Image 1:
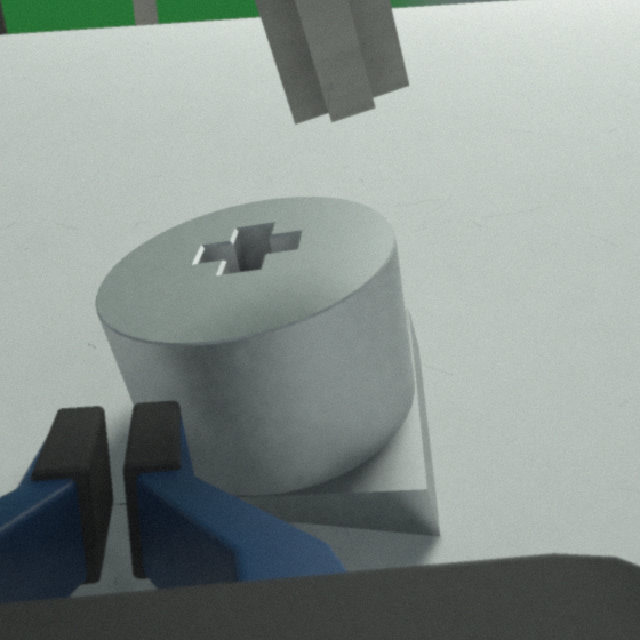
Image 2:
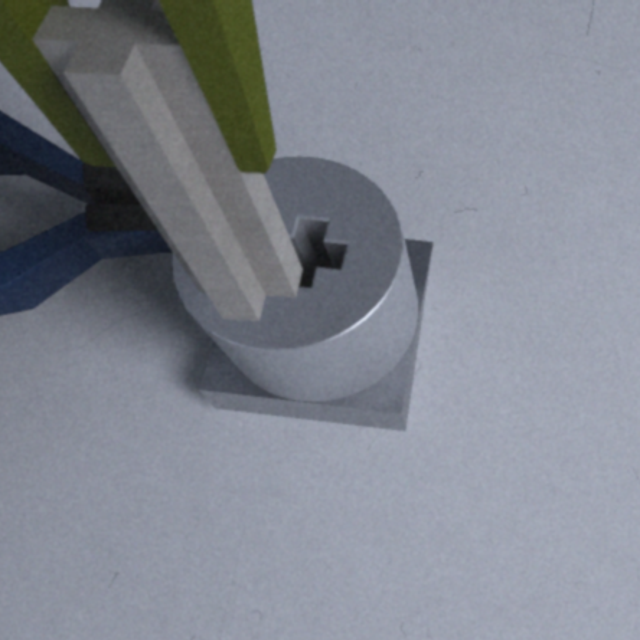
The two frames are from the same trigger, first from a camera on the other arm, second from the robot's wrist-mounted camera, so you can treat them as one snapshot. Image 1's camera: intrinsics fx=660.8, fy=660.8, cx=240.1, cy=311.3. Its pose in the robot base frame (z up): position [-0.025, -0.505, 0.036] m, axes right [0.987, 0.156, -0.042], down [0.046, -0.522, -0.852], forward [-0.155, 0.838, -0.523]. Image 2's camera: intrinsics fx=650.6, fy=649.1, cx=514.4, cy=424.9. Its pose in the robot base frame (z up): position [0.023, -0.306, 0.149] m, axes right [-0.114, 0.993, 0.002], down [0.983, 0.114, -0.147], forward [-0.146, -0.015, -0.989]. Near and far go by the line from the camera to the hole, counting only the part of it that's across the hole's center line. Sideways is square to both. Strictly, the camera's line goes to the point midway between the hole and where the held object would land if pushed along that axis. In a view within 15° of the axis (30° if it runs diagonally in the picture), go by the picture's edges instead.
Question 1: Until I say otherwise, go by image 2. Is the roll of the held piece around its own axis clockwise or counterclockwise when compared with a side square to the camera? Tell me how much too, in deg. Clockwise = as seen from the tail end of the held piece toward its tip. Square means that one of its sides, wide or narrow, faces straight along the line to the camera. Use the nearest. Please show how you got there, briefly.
Across its tip, its midline runs from [204, 278] to [299, 282]
Square to the camera, that would run from [205, 300] to [296, 262]
So it's rolled about 33° clockwise
Answer: Clockwise, 33°
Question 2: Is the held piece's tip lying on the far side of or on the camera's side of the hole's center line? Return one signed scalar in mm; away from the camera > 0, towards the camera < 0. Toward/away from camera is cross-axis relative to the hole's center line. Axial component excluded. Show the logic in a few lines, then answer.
Image 2: tip at [251, 280], hole at [304, 251]
Image 1: tip at [349, 100], hole at [247, 247]
Let g be the gap along the axis, d the offset away from image 2's camera, and s the offset to the right in image 2
s ≈ -15.3 mm
In image 2 it looks -1.8 mm out along the axis: 0.61 g + 0.79 d + 0.05 s = -1.8
In image 1 it looks 22.6 mm out along the axis: 0.92 g - 0.15 d + 0.37 s = 22.6
Solving: g = 27.1 mm, d = -22.2 mm
Answer: -22.2
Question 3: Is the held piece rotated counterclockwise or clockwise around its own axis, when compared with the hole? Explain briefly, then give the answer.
Across its tip, its midline runs from [204, 278] to [299, 282]
Matched to the hole, that would run from [205, 275] to [298, 285]
So it's rolled about 4° counterclockwise
Answer: Counterclockwise
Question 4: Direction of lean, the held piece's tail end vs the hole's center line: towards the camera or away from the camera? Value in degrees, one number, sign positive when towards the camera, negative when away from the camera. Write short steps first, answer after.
Tip at [251, 280]
50 mm back along its center line: [148, 85]
If it were straight, that would be at [141, 112]
The difference has a component of 24.6 px away from the camera
At about 4.69 px/mm, that's 24.6 / 4.69 = 5.2 mm
Its tail end leans asin(5.2 / 50) = 6° that way, so its tip points towards the camera
Answer: -6
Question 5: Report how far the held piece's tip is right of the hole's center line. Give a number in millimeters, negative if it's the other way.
-15.3
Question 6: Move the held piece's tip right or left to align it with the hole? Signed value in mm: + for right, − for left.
15.3
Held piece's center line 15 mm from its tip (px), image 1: [328, 21]
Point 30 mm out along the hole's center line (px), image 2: [270, 178]
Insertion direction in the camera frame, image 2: [-0.02, 0.33, 0.94]
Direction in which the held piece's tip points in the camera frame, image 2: [-0.02, 0.44, 0.90]
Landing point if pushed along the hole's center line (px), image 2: [287, 334]
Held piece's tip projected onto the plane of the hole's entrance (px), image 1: [369, 226]
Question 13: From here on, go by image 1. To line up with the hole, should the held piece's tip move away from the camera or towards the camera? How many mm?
Away, 3.0 mm
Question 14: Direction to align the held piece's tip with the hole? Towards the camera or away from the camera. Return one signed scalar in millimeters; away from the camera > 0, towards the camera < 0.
3.0
